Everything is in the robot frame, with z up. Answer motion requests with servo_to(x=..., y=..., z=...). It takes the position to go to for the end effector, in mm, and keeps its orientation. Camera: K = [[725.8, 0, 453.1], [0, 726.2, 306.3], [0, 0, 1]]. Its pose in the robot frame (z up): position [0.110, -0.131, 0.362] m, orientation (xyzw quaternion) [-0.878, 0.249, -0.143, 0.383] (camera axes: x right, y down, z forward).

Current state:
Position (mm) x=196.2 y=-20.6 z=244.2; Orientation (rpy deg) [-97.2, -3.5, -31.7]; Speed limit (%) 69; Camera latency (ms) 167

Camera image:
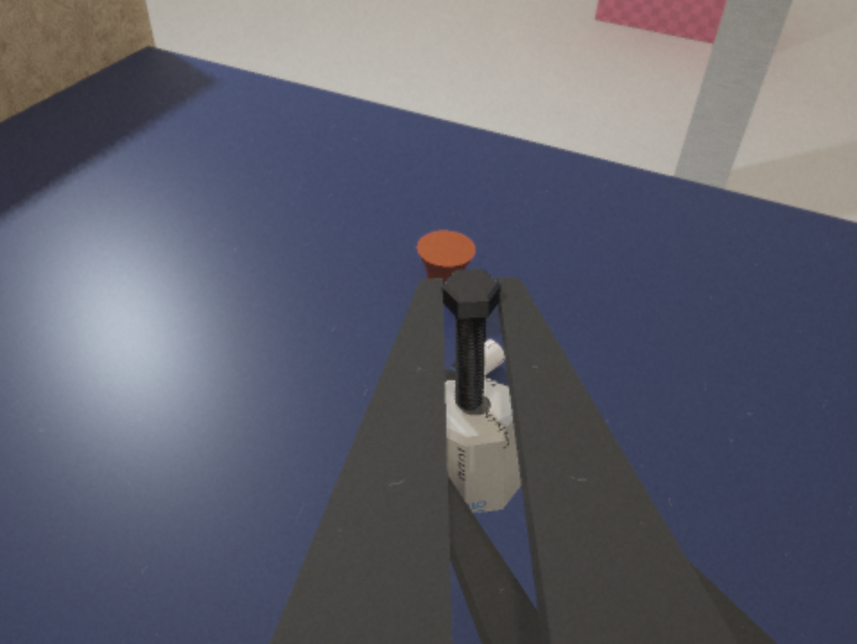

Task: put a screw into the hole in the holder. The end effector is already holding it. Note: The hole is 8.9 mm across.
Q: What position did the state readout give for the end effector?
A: x=196.2 y=-20.6 z=244.2

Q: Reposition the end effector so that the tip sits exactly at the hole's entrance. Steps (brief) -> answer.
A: Now at x=196.2 y=-20.6 z=244.2
Move by x=1.9 y=-0.5 z=-2.0
x: 196.2 + 1.9 = 198.1
y: -20.6 - 0.5 = -21.1
z: 244.2 - 2.0 = 242.2
Final answer: servo_to(x=198.1, y=-21.1, z=242.2)
